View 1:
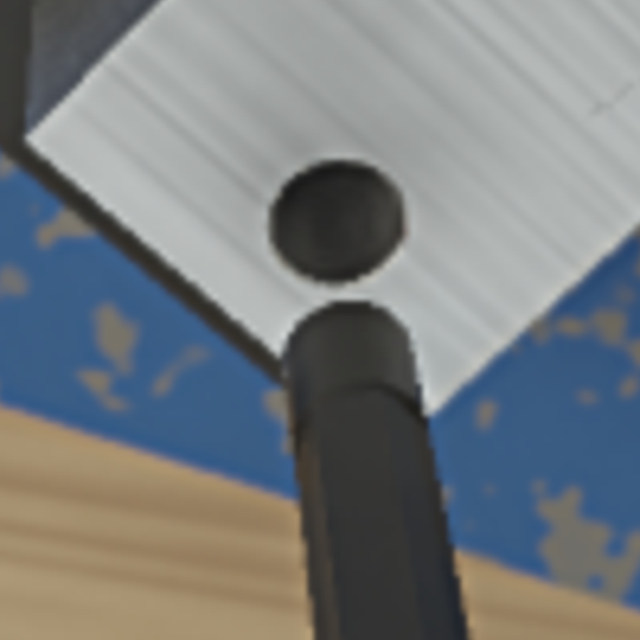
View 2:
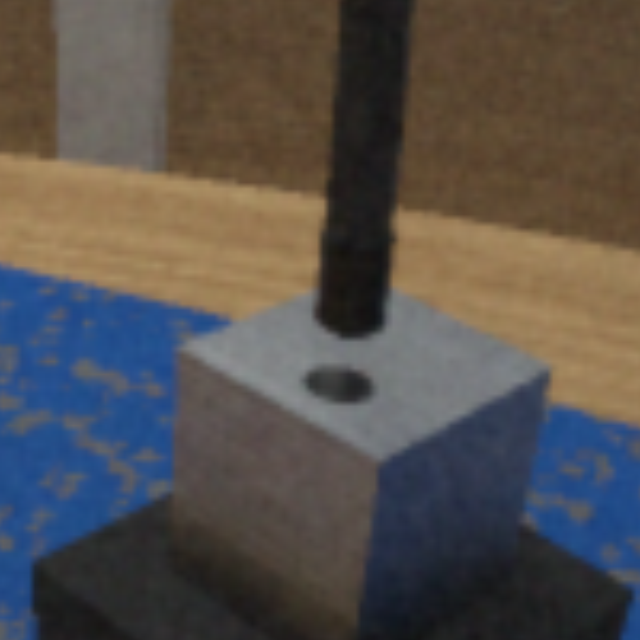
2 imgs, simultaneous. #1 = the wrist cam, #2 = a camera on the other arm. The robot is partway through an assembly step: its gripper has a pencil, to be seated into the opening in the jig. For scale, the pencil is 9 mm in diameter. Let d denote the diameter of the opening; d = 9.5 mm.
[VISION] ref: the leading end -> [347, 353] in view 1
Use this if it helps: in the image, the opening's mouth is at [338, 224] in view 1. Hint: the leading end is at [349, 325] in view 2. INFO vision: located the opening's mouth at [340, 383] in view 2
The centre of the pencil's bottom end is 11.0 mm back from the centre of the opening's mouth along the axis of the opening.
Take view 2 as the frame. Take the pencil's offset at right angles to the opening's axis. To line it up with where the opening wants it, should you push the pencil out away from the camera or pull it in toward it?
Push out
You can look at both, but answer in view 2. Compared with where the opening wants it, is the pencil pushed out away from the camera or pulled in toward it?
Pulled in
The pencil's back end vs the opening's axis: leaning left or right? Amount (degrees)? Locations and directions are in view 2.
0 degrees
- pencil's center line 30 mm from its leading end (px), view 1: [381, 579]
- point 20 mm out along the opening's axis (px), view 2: [354, 245]
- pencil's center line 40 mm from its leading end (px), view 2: [377, 17]
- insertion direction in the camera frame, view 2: [0.02, 0.79, 0.61]
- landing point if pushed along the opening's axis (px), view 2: [341, 401]
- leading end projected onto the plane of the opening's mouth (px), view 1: [336, 283]
